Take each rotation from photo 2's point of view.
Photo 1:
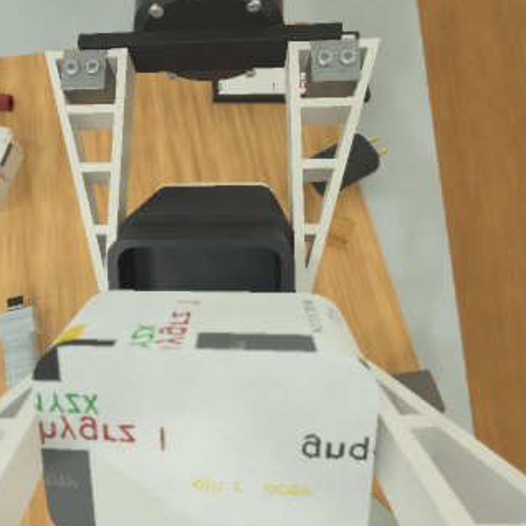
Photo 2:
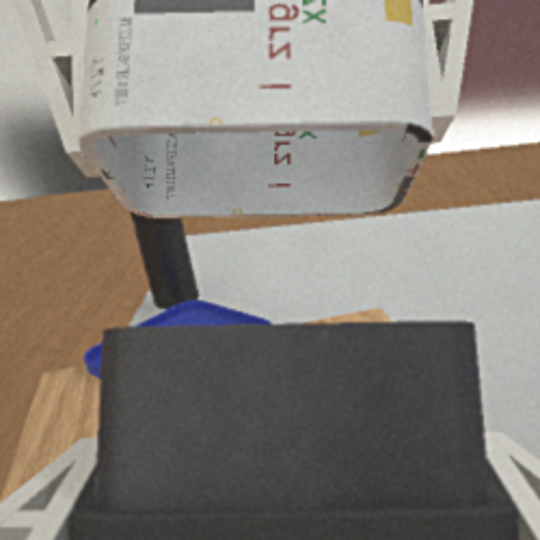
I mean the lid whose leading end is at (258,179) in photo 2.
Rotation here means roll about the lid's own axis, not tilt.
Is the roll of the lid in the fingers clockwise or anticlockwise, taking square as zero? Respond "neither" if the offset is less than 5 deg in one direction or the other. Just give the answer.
neither
